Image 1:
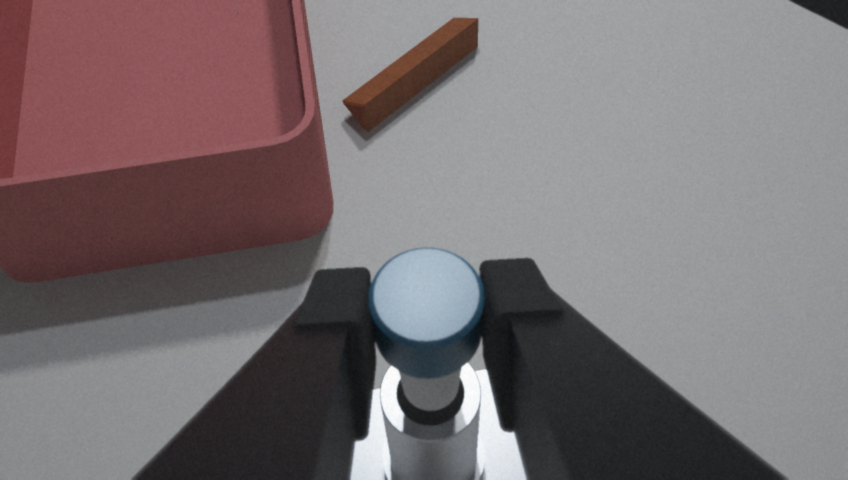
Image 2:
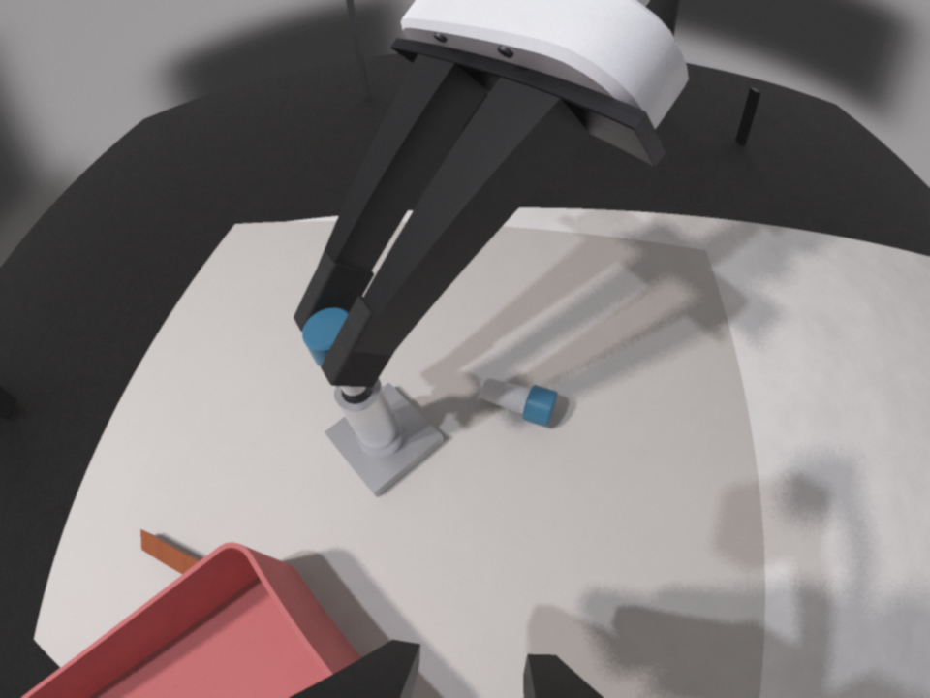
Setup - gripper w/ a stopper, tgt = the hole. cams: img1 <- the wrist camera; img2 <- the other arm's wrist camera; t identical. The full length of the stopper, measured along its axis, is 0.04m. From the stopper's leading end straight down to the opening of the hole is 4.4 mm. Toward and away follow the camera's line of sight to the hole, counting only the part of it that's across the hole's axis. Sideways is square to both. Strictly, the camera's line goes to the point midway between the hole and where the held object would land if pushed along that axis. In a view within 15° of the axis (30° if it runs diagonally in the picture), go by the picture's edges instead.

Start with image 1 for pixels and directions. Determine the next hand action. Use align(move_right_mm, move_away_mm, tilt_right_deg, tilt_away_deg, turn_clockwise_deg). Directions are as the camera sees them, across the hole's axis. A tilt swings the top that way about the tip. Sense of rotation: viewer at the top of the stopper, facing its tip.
align(-0.2, 0.0, 0, 0, 0)
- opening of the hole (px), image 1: (430, 392)
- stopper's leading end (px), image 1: (430, 384)
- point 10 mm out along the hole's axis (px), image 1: (429, 373)
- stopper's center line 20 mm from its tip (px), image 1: (428, 343)
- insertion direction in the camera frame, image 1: [0.03, 0.55, 0.84]
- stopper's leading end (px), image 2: (354, 384)
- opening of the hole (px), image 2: (357, 389)
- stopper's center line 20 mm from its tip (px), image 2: (341, 357)
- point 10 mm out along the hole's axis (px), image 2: (351, 377)
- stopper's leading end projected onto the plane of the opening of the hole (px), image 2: (357, 389)
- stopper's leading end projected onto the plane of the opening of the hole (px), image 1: (431, 392)
